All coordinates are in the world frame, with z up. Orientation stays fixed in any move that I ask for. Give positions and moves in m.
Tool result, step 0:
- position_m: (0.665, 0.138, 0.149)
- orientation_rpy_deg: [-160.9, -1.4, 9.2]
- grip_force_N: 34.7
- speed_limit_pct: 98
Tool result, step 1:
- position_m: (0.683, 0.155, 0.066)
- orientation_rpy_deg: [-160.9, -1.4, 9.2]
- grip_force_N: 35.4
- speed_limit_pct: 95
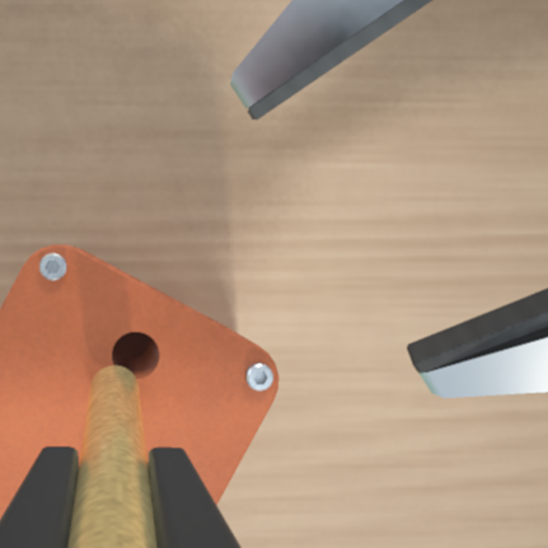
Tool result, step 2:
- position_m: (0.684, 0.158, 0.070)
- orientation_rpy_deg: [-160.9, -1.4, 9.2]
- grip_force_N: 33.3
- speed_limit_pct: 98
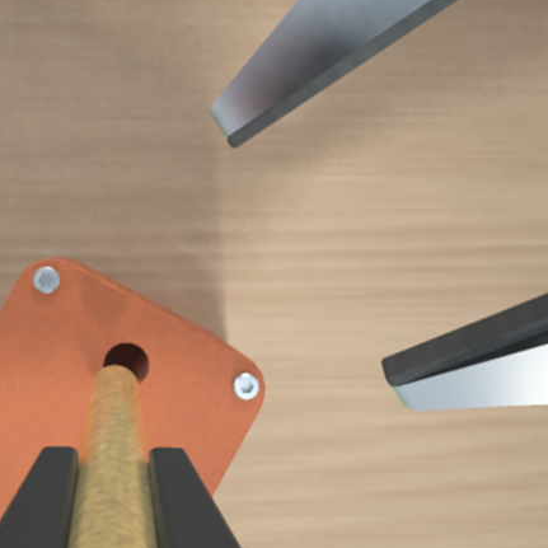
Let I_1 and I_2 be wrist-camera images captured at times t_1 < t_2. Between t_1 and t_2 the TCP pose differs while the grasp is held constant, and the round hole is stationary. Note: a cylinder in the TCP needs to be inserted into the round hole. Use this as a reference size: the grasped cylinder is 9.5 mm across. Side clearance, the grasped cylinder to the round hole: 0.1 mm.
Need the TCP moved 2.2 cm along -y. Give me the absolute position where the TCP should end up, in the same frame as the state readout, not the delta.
(0.684, 0.136, 0.070)

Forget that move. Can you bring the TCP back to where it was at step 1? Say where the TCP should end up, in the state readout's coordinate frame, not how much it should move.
(0.683, 0.155, 0.066)
